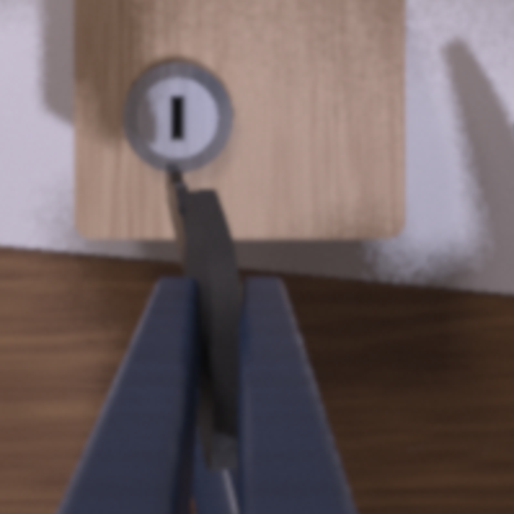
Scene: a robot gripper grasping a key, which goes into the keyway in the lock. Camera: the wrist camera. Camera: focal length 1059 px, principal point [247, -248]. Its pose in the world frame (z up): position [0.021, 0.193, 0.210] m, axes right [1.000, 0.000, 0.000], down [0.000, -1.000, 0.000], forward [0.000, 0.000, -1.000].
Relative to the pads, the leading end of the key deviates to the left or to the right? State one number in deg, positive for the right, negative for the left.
-10
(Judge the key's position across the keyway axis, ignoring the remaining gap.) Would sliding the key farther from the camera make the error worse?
Yes
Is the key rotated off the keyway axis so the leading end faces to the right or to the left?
left
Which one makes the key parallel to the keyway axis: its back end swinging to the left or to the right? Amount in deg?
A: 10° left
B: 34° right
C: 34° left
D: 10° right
A
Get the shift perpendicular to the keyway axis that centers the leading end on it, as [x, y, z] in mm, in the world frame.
[0.2, 3.9, 0.0]
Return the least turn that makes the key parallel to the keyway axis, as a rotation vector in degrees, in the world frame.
[0, -10, 0]
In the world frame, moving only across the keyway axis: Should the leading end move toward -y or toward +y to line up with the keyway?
+y
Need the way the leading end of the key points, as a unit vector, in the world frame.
[-0.18, 0.00, -0.98]
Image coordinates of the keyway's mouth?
[177, 118]
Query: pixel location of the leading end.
[171, 171]
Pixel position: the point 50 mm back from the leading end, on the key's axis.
[221, 360]
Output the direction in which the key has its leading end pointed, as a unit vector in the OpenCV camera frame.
[-0.18, 0.00, 0.98]
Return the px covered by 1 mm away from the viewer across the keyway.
6.2
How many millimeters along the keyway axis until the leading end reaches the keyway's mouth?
11.9 mm
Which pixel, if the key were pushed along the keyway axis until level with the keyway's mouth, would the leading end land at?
[176, 142]
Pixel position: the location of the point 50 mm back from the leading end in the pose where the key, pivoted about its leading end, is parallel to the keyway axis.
[136, 363]
